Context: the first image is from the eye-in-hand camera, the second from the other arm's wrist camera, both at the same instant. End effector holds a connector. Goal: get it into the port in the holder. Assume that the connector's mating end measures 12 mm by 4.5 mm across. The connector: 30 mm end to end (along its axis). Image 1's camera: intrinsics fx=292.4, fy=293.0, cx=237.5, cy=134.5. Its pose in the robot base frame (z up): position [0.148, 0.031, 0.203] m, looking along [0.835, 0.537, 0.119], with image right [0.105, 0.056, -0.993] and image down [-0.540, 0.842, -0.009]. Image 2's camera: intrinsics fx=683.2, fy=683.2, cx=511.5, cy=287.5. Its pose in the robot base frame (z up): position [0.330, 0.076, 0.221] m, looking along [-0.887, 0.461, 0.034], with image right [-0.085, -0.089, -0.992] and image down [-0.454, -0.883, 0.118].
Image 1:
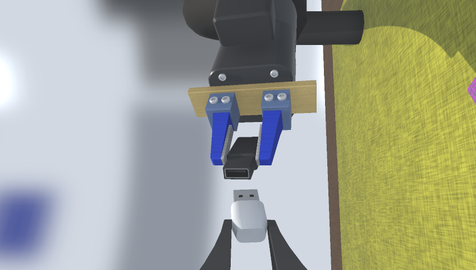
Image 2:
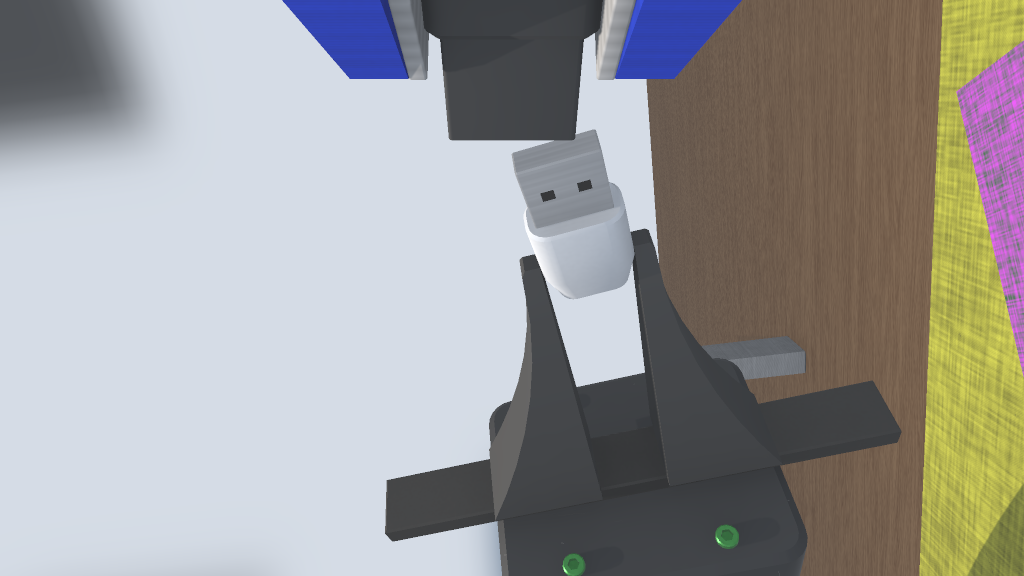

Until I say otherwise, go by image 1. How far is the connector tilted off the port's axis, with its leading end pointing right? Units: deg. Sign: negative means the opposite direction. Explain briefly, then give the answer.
Leading end at [245, 193]
20 mm back along its center line: [248, 219]
If it were straight, that would be at [236, 217]
The difference has a component of 12.4 px right
At about 2.3 px/mm, that's 12.4 / 2.3 = 5.4 mm
Its rear end leans asin(5.4 / 20) = 16° that way, so its leading end points left
So: -16
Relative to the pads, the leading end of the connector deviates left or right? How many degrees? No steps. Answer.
3° left
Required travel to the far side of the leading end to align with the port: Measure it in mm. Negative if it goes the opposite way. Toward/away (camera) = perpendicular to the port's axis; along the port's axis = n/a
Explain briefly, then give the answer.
Image 1: leading end at [245, 193], port at [236, 173]
Image 2: leading end at [555, 150], port at [511, 121]
Let g be the gap along the axis, d the offset away from image 1's camera, and s the offset to the right in image 1
s ≈ 7.9 mm
In image 1 it looks 7.0 mm out along the axis: 0.51 g + 0.86 d - 0.04 s = 7.0
In image 2 it looks 3.9 mm out along the axis: 0.8 g - 0.54 d - 0.25 s = 3.9
Solving: g = 9.3 mm, d = 3.0 mm
So: -3.0
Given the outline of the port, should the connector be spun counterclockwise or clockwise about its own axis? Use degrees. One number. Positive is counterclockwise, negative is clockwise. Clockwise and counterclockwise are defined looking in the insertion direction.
+6
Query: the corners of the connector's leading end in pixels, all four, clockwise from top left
[233, 189], [257, 188], [257, 196], [233, 197]
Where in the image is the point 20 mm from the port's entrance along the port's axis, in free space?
[227, 193]
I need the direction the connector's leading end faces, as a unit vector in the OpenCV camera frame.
[-0.06, -0.40, 0.92]
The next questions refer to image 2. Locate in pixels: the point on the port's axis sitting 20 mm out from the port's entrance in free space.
[511, 238]
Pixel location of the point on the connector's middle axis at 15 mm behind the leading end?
[576, 221]
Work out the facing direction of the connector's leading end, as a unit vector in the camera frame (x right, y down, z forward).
[-0.26, -0.56, -0.79]
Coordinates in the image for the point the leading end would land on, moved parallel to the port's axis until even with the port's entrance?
[558, 91]
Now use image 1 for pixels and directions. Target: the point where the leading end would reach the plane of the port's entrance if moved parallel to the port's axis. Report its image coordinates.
[248, 183]
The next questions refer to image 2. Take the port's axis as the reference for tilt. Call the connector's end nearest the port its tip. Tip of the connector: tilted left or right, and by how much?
Left by 15°
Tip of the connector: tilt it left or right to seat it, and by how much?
Right by 15°
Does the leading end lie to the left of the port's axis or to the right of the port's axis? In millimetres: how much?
5.6 mm right
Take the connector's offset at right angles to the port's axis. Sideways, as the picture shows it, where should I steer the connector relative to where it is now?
Further left
